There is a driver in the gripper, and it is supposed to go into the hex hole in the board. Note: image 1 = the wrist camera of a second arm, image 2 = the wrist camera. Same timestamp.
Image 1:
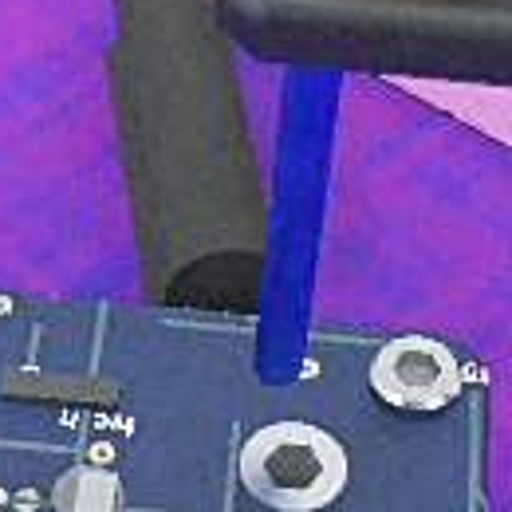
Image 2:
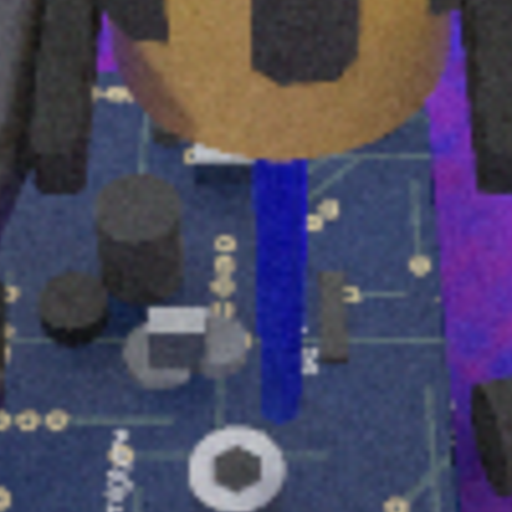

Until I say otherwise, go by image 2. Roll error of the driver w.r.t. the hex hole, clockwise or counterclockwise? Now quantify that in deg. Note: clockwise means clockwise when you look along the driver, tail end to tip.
0°
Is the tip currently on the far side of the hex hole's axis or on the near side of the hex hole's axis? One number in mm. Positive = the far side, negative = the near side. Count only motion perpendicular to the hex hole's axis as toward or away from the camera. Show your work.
Image 2: tip at (280, 406), hex hole at (236, 469)
Image 1: tip at (277, 371), hex hole at (293, 466)
Let g be the gap along the axis, d the offset away from image 2's camera, and s the offset to the right in image 2
s ≈ 3.3 mm
In image 2 it looks 4.2 mm out along the axis: 0.5 g + 0.86 d - 0.02 s = 4.2
In image 1 it looks 6.0 mm out along the axis: 0.57 g - 0.04 d + 0.82 s = 6.0
Solving: g = 5.9 mm, d = 1.5 mm
Final answer: 1.5
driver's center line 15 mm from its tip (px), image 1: (295, 217)
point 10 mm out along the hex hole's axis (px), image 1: (304, 374)
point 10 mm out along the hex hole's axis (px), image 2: (234, 394)
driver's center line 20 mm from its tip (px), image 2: (280, 239)
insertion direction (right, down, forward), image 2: [0.00, 0.71, 0.70]
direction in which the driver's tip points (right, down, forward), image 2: [0.00, 0.70, 0.71]
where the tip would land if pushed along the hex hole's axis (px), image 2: (280, 449)
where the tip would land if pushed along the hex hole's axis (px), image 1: (272, 424)
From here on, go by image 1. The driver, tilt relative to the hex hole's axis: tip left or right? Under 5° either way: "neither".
neither
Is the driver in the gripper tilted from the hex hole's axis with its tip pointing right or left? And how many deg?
1° left
